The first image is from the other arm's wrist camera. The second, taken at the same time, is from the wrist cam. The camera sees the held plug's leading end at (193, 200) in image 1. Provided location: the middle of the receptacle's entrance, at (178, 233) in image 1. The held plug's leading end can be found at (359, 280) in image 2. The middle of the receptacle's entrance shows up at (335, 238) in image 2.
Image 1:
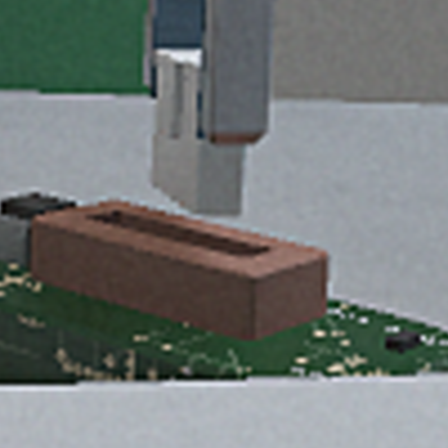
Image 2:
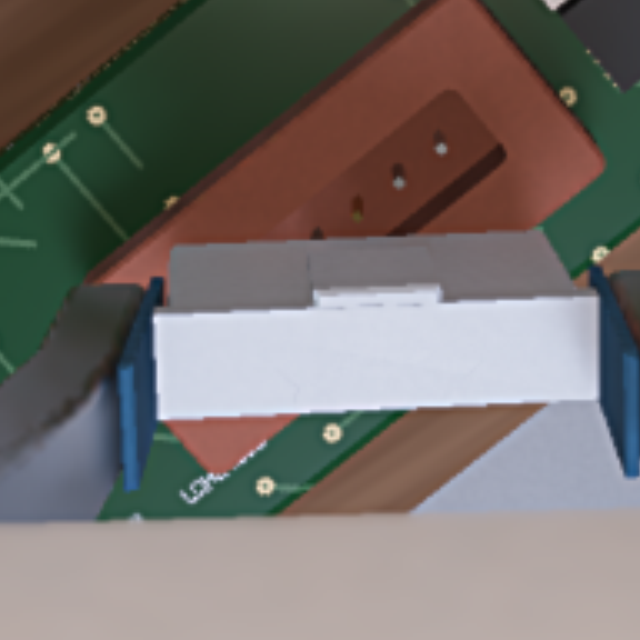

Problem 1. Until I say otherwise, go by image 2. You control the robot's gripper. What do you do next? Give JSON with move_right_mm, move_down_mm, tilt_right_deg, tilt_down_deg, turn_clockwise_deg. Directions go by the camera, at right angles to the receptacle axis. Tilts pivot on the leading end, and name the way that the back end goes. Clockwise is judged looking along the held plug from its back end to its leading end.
{"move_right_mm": -1.8, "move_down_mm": -2.3, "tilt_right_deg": -4, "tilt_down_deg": -2, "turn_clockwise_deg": -38}
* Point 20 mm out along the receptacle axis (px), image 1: (185, 90)
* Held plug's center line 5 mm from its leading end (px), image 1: (195, 164)
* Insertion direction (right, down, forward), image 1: [-0.06, 0.98, 0.19]
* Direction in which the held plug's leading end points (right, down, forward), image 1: [-0.07, 0.99, 0.11]
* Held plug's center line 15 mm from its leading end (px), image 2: (374, 337)
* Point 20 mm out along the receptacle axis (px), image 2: (331, 301)
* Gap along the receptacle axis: 4.3 mm
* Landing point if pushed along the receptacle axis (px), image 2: (359, 266)
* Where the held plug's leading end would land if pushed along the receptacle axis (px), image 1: (191, 230)

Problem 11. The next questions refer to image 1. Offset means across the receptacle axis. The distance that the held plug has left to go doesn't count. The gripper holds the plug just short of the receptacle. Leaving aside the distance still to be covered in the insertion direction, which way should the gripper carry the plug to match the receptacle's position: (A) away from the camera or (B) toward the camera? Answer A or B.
B

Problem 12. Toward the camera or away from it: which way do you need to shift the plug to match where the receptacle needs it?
Toward
